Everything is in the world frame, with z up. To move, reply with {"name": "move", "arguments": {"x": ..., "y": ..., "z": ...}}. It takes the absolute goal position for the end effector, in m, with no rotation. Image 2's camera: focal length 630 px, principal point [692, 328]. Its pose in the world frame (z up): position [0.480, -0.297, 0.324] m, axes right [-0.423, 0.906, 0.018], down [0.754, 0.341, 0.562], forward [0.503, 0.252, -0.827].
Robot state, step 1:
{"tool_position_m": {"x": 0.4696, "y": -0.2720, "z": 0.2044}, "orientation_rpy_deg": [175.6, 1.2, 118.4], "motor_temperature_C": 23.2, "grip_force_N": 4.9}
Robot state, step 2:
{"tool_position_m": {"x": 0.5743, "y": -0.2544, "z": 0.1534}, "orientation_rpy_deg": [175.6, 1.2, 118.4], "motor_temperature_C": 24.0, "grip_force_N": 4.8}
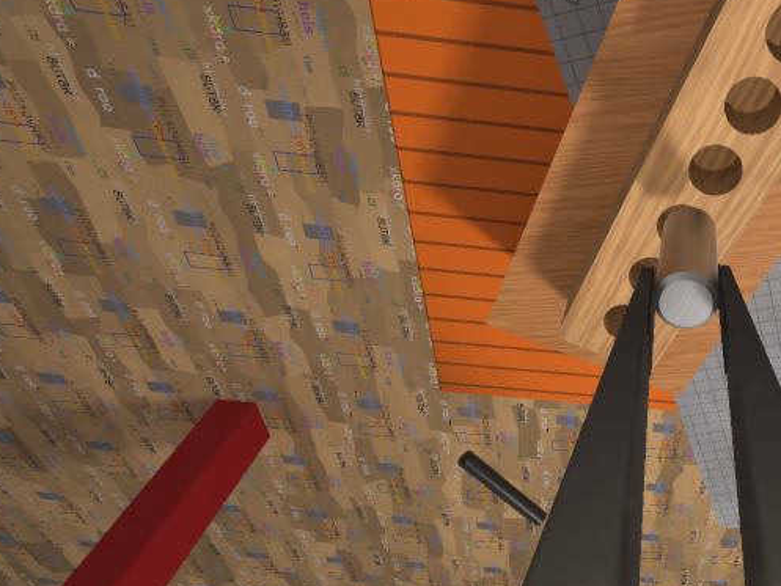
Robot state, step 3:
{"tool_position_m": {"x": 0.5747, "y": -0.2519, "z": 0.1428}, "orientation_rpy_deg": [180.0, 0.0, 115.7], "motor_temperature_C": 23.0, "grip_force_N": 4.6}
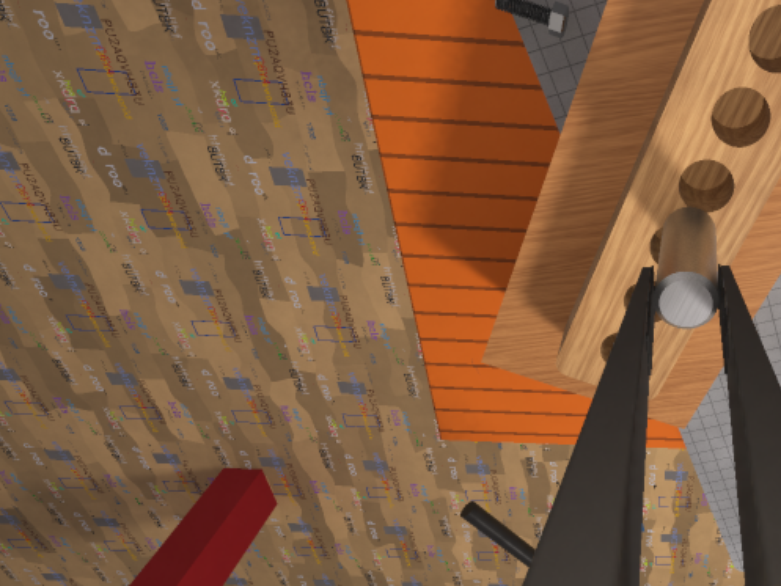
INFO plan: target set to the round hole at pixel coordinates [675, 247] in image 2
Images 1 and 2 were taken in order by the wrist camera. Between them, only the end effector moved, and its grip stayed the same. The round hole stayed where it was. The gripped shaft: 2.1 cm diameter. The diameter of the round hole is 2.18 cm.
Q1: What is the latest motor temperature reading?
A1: 23.0 C
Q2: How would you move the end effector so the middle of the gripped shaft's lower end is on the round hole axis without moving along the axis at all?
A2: {"name": "move", "arguments": {"x": 0.5862, "y": -0.2526, "z": 0.1428}}
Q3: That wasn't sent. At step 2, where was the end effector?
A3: {"x": 0.5743, "y": -0.2544, "z": 0.1534}
